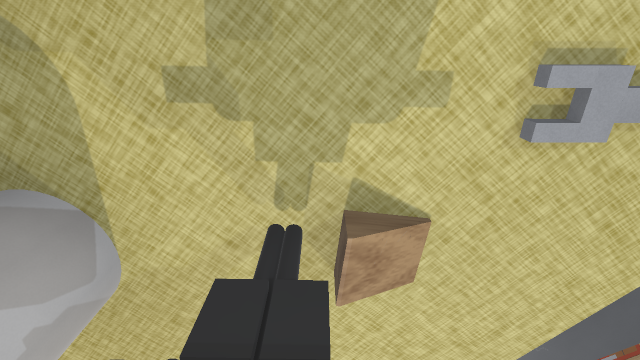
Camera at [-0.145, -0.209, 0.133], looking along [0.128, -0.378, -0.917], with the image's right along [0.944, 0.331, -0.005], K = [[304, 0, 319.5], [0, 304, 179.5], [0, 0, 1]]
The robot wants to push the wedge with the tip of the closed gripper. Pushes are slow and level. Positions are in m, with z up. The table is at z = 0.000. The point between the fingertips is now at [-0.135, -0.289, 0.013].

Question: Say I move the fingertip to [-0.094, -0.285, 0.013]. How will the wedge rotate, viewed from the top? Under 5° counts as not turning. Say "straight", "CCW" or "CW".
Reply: CW

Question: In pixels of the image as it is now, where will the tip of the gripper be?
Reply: [368, 250]

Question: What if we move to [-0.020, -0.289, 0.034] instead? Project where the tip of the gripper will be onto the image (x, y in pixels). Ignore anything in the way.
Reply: [522, 330]

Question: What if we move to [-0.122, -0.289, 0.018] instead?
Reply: [311, 247]
